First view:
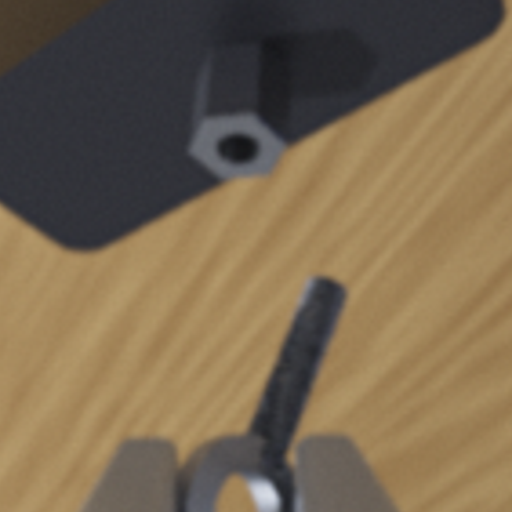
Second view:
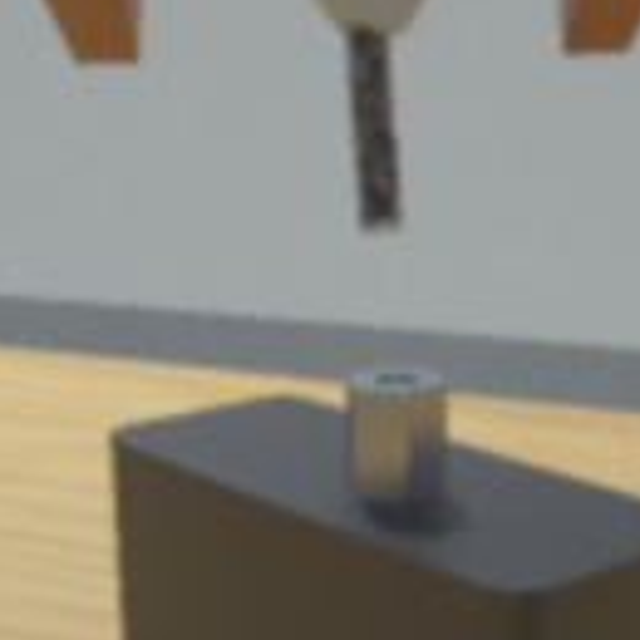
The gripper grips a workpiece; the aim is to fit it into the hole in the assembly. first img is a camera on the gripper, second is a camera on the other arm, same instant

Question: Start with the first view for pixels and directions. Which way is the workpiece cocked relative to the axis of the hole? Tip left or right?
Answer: right
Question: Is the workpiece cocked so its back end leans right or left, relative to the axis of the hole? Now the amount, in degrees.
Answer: left, 18°
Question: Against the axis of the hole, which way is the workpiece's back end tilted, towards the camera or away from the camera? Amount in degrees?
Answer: away, 5°
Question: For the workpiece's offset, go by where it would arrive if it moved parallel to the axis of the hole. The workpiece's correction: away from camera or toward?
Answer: Toward the camera.
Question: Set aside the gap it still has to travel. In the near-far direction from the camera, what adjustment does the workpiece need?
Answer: Move it nearer the camera.
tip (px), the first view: (328, 287)
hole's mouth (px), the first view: (238, 149)
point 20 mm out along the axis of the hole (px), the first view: (229, 279)
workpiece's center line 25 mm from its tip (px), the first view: (249, 488)
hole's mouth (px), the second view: (396, 378)
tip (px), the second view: (381, 229)
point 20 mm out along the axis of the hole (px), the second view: (398, 205)
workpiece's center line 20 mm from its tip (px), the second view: (367, 38)
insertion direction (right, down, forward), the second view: [0.01, 0.94, 0.34]
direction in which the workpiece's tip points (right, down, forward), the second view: [0.08, 1.00, 0.03]
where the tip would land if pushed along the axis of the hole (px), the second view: (380, 403)
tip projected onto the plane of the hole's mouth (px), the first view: (328, 165)
